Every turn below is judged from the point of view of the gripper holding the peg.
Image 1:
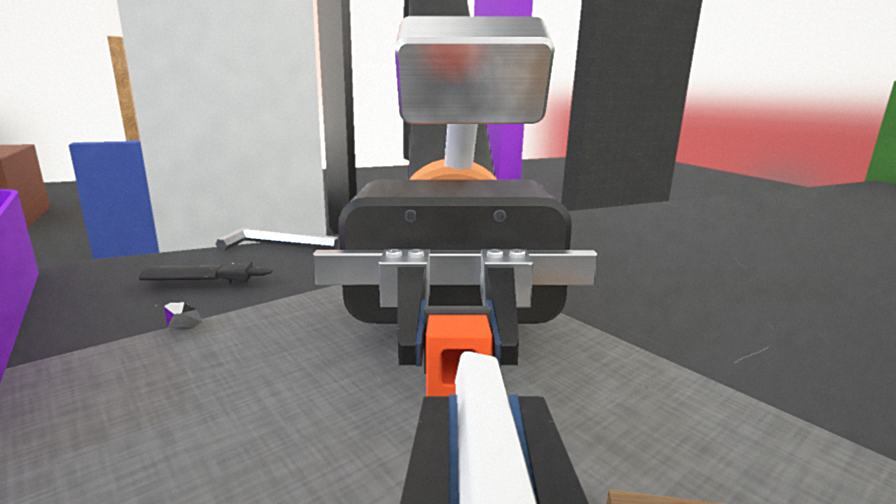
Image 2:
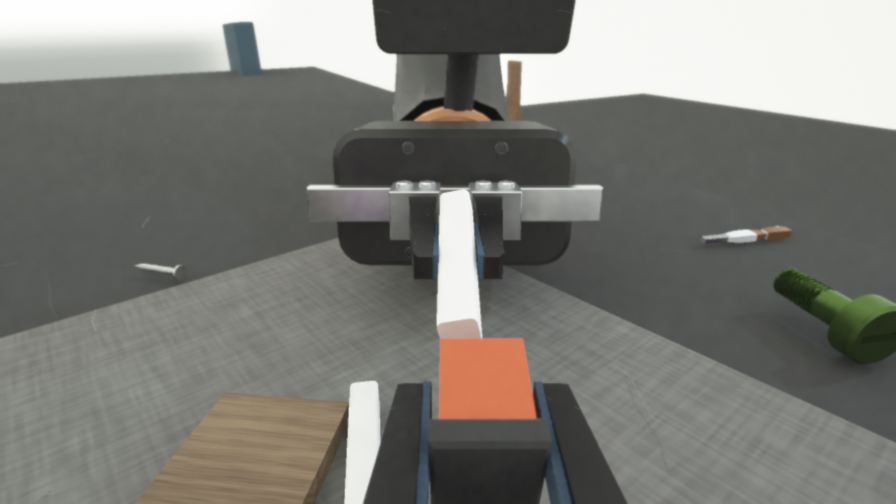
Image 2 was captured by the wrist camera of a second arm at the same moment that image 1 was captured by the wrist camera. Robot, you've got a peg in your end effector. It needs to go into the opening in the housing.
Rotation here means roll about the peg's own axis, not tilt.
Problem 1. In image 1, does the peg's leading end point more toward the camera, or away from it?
away
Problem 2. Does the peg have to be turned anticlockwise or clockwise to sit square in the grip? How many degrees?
anticlockwise, 12°
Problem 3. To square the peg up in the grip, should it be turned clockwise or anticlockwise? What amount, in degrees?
anticlockwise, 12°
